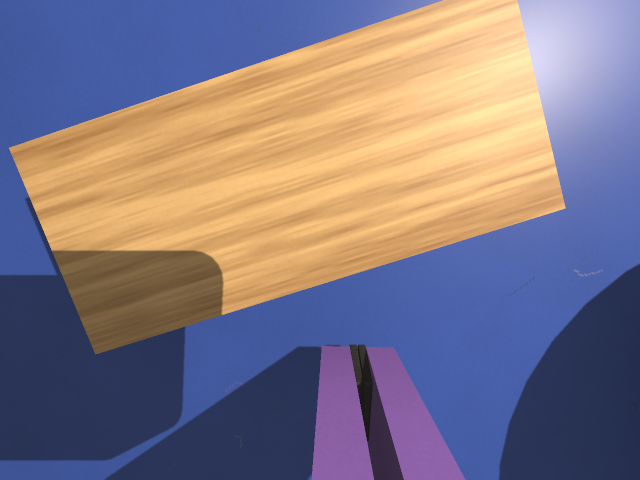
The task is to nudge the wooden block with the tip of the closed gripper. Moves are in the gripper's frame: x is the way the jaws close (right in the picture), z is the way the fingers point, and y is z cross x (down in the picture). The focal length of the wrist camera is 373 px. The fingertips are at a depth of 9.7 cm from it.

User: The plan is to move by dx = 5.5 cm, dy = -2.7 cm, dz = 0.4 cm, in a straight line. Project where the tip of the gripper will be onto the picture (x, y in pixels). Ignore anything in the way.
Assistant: (579, 272)

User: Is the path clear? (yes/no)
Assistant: yes
